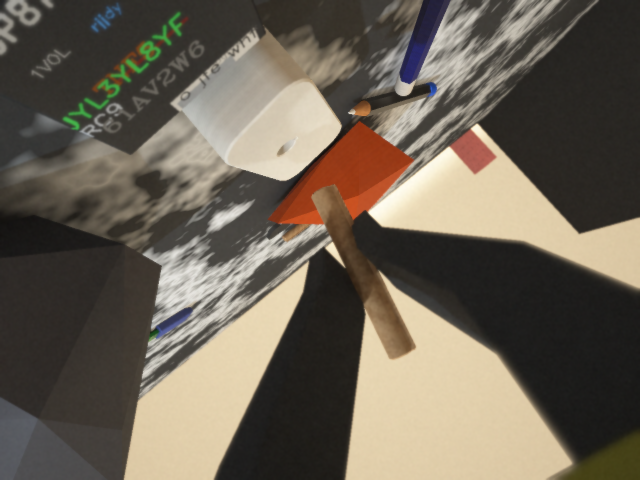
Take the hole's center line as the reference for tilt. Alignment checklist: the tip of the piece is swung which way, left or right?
right
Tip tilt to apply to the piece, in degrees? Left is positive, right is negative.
+13.9°
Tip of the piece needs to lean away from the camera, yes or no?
No
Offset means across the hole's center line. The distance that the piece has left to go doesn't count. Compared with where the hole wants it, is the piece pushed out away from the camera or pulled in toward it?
Pulled in
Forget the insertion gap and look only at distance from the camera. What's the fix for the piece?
Move it away from the camera.
